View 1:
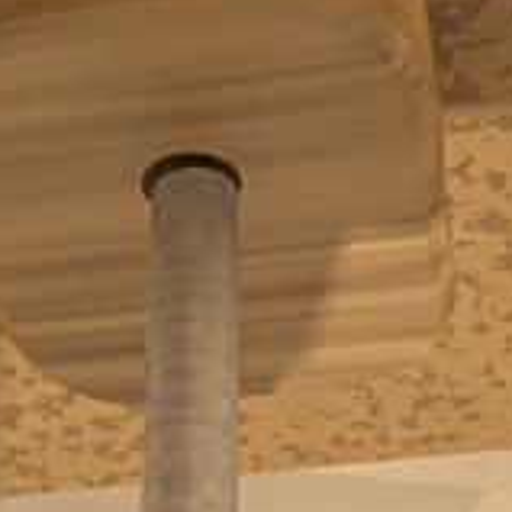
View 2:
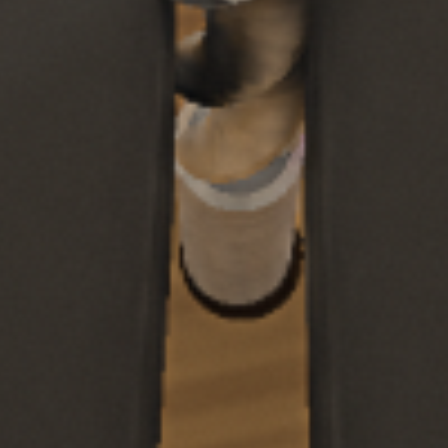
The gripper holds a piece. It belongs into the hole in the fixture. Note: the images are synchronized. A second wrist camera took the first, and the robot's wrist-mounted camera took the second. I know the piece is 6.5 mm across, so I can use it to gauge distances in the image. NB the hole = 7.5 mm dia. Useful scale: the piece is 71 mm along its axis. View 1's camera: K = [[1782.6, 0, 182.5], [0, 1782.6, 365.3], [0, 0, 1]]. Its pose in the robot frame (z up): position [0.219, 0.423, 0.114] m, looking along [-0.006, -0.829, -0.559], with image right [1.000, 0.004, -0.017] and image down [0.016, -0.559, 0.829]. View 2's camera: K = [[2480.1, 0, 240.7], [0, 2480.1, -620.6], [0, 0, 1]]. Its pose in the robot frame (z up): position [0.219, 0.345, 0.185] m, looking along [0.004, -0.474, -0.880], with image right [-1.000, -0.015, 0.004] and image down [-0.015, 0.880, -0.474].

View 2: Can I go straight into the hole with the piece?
Yes. It's lined up and straight, so push it straight in.
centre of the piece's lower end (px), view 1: [194, 189]
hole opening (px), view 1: [191, 185]
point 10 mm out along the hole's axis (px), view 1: [189, 293]
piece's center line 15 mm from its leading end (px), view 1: [192, 356]
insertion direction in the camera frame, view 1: [0.02, -0.83, 0.56]
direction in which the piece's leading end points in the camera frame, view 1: [0.02, -0.83, 0.56]
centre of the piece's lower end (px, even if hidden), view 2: [237, 248]
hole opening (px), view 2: [241, 255]
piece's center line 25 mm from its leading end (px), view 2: [238, 168]
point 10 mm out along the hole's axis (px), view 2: [242, 226]
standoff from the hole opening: 0.02 cm
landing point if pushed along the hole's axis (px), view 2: [237, 249]
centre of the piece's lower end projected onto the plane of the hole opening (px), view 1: [195, 188]
